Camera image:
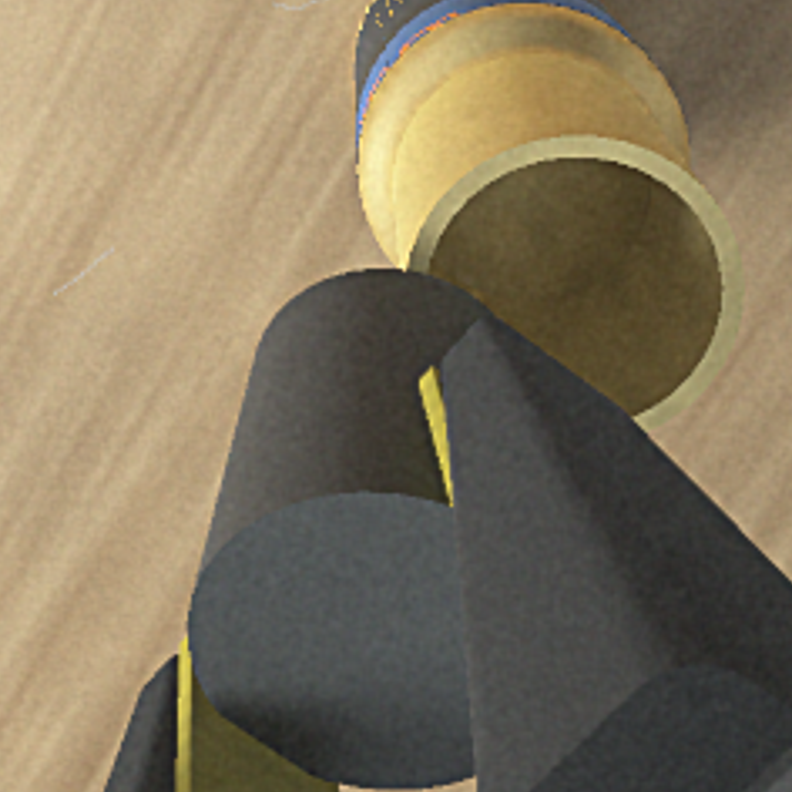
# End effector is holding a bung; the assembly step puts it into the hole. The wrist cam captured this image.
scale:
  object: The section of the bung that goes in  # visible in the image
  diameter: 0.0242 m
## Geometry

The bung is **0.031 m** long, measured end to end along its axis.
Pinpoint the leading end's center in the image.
(386, 385)
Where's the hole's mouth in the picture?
(572, 296)
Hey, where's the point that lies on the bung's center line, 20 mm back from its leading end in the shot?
(381, 541)
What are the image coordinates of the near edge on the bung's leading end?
(356, 270)
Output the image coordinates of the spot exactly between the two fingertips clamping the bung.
(373, 556)
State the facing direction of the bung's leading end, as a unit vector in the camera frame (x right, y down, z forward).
[0.14, -0.41, 0.90]
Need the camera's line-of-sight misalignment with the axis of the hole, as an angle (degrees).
22.4
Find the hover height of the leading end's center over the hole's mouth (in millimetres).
3.6
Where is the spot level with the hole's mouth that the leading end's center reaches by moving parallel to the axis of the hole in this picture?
(385, 367)
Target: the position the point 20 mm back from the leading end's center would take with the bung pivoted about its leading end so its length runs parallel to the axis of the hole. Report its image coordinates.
(393, 500)
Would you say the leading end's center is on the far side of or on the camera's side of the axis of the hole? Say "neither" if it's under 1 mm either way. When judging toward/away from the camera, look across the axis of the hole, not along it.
far side
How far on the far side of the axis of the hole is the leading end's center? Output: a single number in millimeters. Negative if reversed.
+3.3
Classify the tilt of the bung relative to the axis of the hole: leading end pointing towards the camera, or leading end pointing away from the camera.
towards
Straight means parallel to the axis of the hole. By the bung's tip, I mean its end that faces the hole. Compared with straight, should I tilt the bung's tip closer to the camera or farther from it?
Farther from the camera.
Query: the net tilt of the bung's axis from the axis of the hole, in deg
10.2
